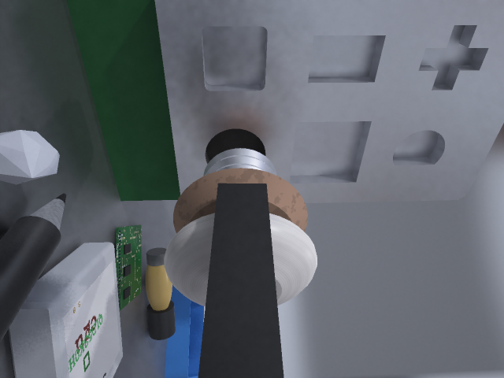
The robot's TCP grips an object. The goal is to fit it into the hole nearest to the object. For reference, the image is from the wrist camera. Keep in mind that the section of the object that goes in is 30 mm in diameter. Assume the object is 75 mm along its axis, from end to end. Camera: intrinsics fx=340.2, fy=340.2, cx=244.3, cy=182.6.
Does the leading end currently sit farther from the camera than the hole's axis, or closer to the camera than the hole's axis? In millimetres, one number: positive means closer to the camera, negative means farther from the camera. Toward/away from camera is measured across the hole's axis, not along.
1
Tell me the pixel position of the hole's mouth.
[235, 155]
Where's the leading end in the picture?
[240, 170]
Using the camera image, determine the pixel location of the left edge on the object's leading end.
[216, 171]
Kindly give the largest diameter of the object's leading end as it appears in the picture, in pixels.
48
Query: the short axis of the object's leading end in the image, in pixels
40
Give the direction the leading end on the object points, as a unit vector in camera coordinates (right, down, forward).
[-0.02, -0.60, 0.80]
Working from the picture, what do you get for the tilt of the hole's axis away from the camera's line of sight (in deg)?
32
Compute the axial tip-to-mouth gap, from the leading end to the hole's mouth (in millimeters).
16
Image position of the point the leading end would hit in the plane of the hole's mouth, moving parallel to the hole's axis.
[239, 154]
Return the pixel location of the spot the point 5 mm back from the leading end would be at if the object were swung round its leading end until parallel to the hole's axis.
[240, 176]
